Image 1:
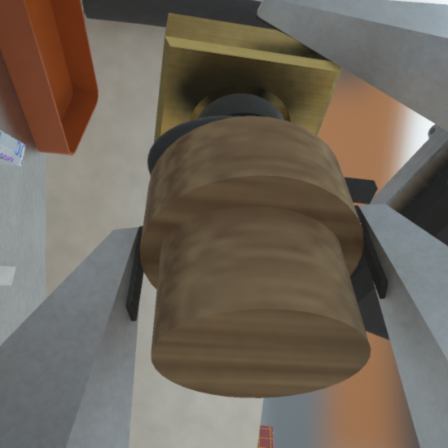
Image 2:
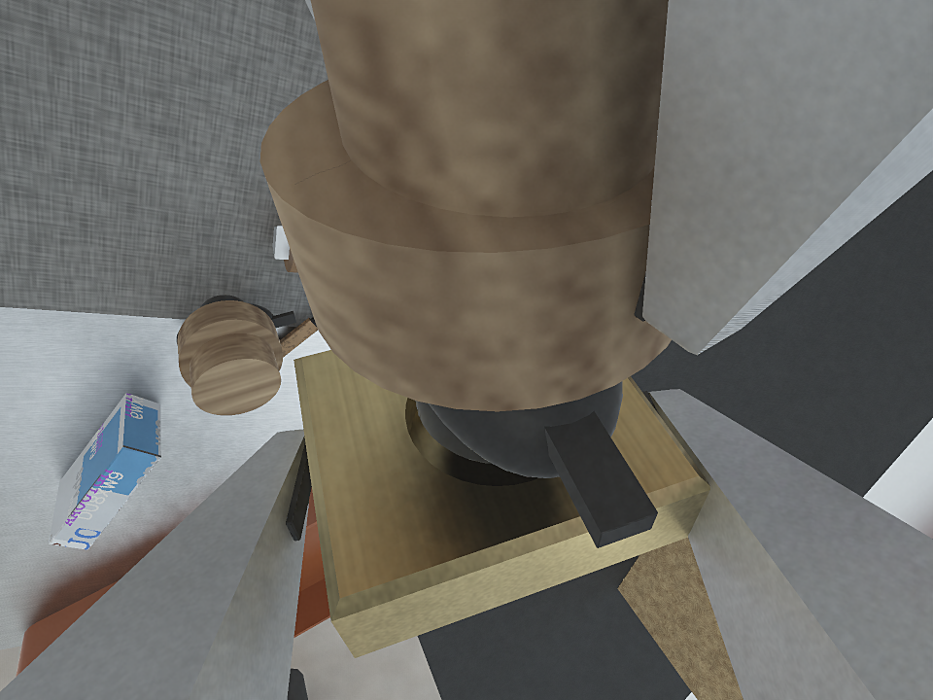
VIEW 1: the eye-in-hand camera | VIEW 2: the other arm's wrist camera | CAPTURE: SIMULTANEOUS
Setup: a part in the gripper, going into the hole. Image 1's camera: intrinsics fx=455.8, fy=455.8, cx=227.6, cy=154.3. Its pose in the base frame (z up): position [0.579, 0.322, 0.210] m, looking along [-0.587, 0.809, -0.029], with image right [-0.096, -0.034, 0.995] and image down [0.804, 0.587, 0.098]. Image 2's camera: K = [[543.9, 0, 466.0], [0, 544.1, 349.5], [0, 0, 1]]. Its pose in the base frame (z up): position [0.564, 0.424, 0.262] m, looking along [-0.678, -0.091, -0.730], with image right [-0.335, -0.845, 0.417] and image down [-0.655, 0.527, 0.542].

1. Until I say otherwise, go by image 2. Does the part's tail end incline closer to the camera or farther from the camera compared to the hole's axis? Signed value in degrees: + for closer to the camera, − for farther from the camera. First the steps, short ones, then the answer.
If it were straight, the part would be seen about 40° from end-on
It's seen about 39° from end-on
Its tail end leans 40 - 39 = 1° closer to the camera, so its tip points farther from the camera
=> +1

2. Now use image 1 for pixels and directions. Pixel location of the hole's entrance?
[239, 129]

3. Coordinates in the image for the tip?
[239, 131]

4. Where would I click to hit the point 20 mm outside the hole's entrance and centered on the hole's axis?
[244, 178]

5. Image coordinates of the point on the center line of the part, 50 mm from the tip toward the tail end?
[255, 293]

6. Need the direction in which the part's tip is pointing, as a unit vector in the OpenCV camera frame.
[-0.04, -0.63, 0.77]

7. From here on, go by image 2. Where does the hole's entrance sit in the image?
[496, 405]

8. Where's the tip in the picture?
[498, 396]

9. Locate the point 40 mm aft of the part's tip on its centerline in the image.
[493, 136]

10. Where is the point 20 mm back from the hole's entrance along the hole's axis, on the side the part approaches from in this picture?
[495, 304]

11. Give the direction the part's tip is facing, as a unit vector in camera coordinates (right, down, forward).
[0.05, 0.70, 0.72]

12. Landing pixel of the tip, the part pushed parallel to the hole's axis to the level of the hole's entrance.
[498, 402]

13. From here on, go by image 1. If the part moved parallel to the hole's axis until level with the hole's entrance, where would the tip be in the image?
[239, 128]
